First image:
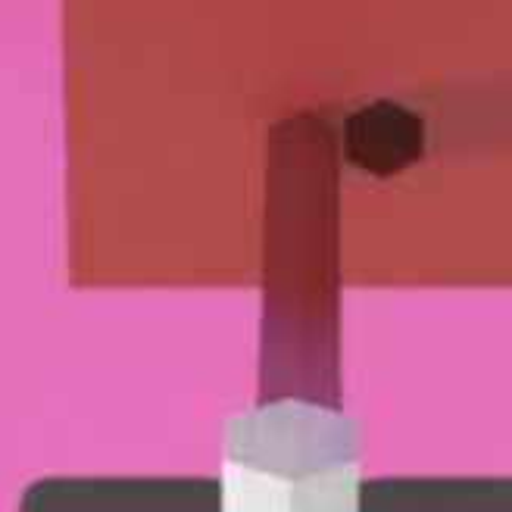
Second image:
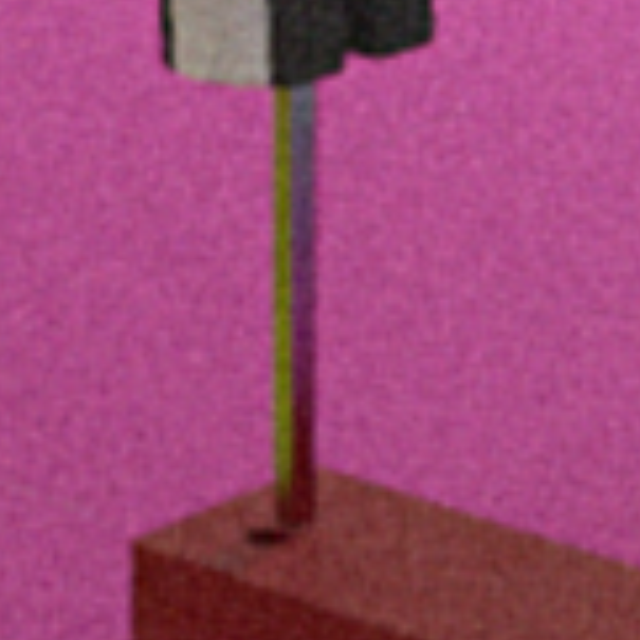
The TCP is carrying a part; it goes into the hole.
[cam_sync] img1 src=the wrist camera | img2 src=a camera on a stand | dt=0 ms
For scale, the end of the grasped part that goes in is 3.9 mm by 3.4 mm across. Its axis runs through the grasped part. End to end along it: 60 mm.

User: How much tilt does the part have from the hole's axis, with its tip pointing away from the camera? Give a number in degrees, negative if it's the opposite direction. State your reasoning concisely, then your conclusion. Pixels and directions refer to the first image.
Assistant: If it were straight, the part would be seen about 25° from end-on
It's seen about 26° from end-on
Its back end leans 26 - 25 = 1° away from the camera, so its tip points toward the camera
Final answer: -1

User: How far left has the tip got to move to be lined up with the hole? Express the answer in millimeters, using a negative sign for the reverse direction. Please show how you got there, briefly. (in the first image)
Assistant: Tip at (303, 144), hole at (384, 140)
Gap along the axis ≈ 0.2 mm
Pushed straight in, it lands at (303, 142)
Its miss has a component of 80.9 px left
Scale that way ≈ 21.04 px/mm
Offset = 80.9 / 21.04 = 3.8 mm
Final answer: -3.8

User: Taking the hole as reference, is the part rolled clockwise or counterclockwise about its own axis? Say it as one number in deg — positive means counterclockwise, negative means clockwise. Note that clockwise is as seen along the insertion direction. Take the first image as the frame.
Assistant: 0
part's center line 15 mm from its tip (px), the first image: (301, 301)
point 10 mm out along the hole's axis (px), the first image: (391, 236)
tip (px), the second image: (296, 520)
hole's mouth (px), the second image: (266, 536)
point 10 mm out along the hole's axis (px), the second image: (267, 420)
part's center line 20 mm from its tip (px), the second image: (295, 286)
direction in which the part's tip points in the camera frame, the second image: [0.02, 0.92, 0.39]
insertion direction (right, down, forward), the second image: [0.00, 0.91, 0.41]
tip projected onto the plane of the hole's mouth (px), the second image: (296, 522)
